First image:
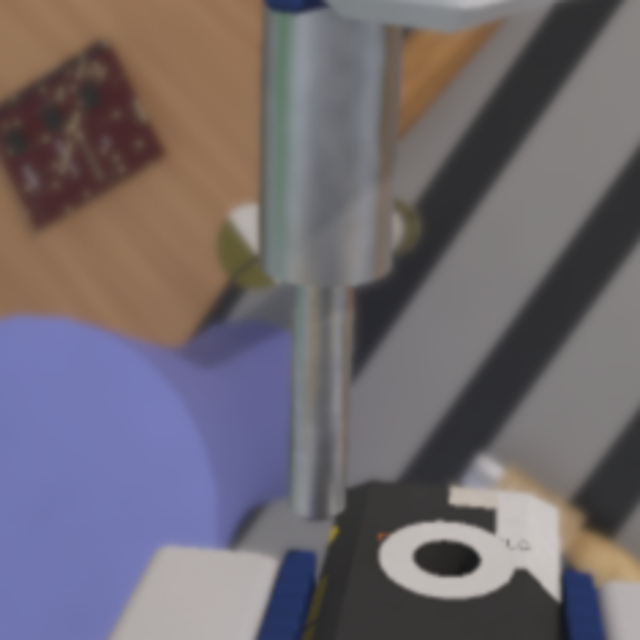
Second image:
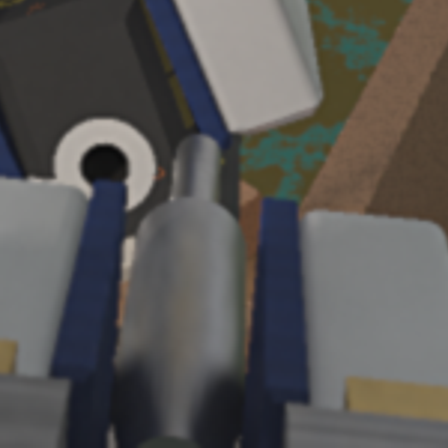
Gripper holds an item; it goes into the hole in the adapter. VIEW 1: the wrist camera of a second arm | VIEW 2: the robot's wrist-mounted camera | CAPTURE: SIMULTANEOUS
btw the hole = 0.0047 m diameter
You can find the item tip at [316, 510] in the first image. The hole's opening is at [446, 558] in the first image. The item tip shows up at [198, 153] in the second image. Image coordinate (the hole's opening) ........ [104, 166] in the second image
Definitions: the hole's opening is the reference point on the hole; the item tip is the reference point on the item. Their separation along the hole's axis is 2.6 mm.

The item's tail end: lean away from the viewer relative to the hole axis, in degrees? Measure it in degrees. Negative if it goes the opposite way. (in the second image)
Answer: 0
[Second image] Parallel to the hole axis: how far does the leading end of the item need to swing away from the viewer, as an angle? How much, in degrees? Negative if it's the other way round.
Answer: 0
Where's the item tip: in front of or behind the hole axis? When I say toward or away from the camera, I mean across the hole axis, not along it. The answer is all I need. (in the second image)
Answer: in front
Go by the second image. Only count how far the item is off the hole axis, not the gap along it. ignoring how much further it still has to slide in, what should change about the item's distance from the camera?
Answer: make it farther
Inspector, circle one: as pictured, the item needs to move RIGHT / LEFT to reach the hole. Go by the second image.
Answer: Left
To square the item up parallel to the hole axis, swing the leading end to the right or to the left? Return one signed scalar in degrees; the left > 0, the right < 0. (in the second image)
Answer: 0
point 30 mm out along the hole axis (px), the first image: [475, 132]
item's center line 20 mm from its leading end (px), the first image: [325, 233]
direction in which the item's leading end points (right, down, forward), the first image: [-0.05, 0.96, 0.29]
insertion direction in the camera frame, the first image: [-0.05, 0.96, 0.29]
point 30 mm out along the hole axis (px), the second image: [64, 345]
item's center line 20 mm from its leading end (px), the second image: [189, 262]
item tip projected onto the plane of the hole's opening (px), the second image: [199, 141]
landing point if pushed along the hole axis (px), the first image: [315, 544]
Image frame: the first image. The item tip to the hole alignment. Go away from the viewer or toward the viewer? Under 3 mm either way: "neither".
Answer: neither
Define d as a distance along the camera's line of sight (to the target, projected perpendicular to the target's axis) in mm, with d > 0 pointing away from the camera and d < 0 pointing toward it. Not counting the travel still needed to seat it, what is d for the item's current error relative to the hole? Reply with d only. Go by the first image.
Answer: 1.0
